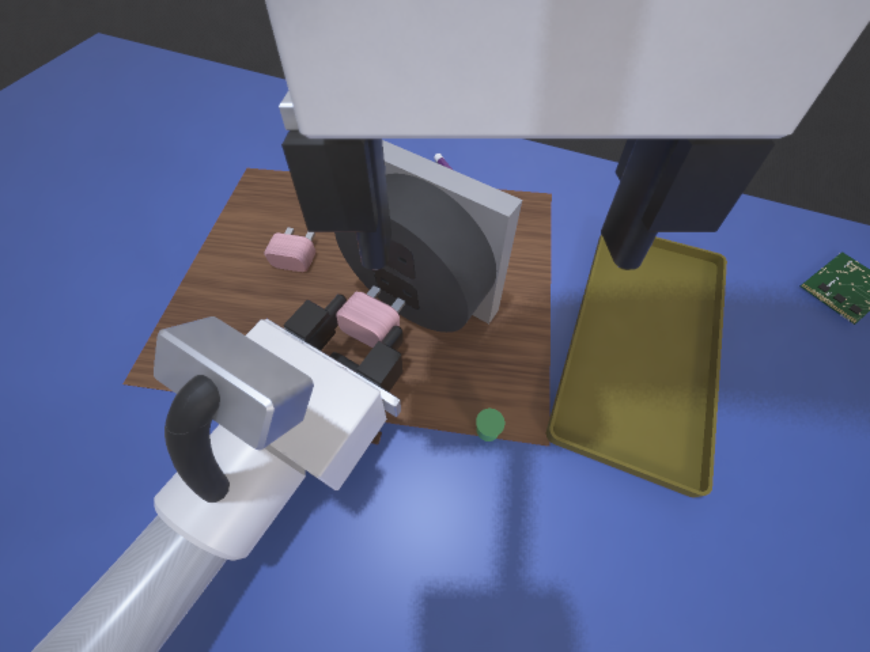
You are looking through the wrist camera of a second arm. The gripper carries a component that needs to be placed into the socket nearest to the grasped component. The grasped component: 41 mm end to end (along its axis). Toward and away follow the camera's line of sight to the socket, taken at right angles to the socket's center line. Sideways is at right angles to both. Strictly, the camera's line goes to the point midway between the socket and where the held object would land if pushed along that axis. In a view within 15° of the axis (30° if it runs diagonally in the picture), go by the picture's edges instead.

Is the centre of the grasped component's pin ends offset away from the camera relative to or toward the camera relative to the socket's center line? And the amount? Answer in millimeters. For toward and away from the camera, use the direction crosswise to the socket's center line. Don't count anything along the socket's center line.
Hard to tell from this view: somewhere between 10 mm toward and 2 mm away. I'd look again from closer, or from another side.
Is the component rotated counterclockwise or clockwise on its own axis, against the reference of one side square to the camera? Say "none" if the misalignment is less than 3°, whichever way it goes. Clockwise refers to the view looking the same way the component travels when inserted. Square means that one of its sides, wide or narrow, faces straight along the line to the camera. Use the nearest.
counterclockwise
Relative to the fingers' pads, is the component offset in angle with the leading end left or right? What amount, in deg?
left, 2.3°
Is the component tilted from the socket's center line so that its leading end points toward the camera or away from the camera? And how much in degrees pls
away, 9.6°
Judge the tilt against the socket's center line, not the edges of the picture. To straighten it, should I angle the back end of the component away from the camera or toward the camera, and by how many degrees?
Away from the camera, 9.6 degrees
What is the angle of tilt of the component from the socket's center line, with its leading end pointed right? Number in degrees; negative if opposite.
-1.6
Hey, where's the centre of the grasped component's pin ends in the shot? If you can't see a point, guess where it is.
[389, 294]
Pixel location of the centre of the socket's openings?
[395, 287]
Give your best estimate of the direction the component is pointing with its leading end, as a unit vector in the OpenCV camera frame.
[0.47, -0.70, 0.54]
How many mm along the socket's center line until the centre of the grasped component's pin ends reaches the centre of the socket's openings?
8 mm
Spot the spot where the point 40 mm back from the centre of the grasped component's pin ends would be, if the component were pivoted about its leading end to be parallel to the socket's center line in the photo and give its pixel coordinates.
[356, 332]
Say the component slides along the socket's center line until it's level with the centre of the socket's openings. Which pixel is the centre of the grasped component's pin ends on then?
[395, 287]
